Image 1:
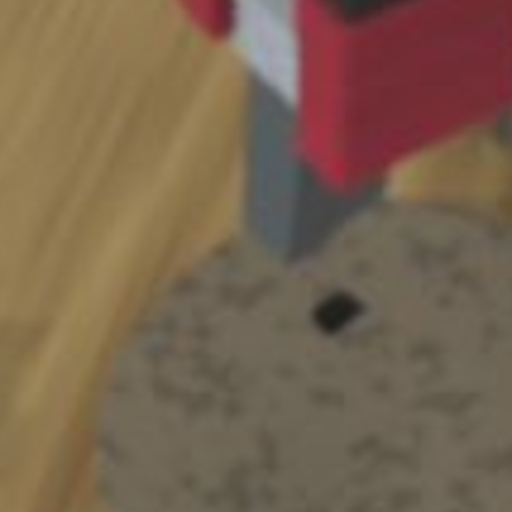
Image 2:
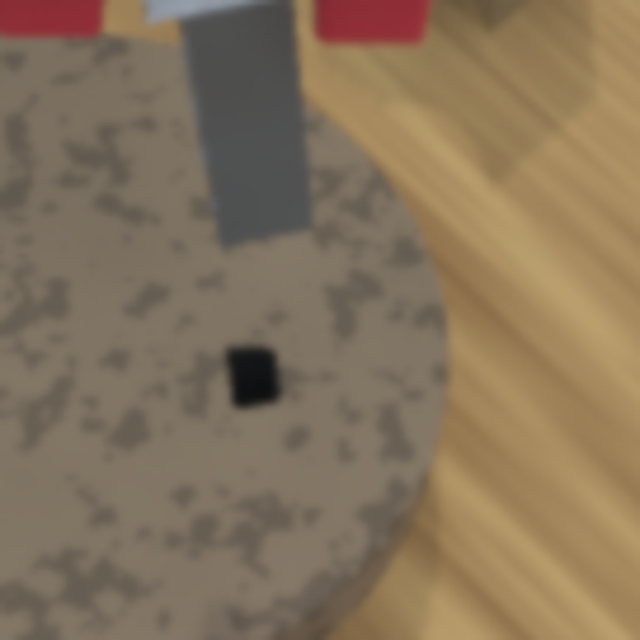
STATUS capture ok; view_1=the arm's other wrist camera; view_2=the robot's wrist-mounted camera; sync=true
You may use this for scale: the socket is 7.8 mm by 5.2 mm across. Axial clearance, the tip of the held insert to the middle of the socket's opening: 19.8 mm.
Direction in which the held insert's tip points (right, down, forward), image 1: [-0.08, 0.31, 0.95]

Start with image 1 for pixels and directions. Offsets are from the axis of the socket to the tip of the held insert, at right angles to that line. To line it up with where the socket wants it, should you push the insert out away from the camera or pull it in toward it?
Push out
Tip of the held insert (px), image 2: (257, 210)

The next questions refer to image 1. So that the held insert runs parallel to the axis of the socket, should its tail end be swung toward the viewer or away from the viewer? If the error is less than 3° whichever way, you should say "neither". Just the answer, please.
Away
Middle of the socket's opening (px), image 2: (254, 376)
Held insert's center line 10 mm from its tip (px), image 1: (315, 192)
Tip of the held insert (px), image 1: (309, 239)
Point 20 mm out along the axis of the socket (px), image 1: (339, 218)

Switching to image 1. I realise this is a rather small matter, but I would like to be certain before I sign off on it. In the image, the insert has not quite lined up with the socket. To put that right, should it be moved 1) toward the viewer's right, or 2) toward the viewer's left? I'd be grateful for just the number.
1

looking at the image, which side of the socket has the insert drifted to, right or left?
left
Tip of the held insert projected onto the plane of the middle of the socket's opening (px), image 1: (309, 330)
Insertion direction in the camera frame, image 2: [0.00, 0.40, 0.92]
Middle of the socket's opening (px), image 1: (336, 311)
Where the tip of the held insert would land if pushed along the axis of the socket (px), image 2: (248, 335)
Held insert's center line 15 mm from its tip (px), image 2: (243, 100)
